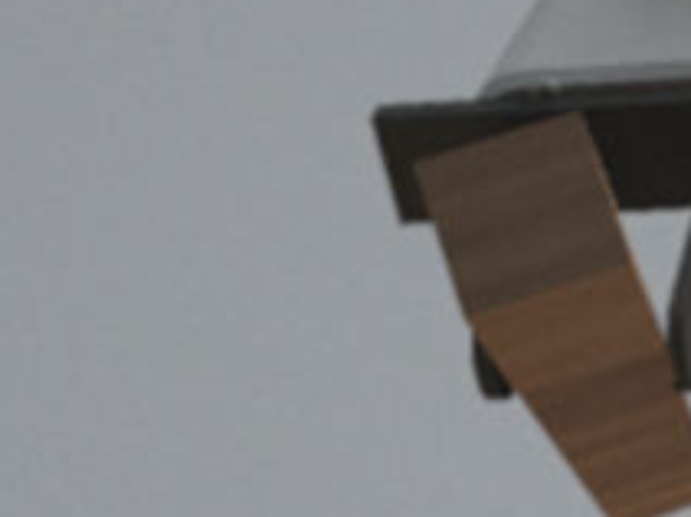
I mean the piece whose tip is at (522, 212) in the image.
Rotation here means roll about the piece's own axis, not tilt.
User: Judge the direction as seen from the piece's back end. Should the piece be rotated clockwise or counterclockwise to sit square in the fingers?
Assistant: counterclockwise
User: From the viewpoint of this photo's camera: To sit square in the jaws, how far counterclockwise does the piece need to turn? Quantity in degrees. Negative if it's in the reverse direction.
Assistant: -18.6
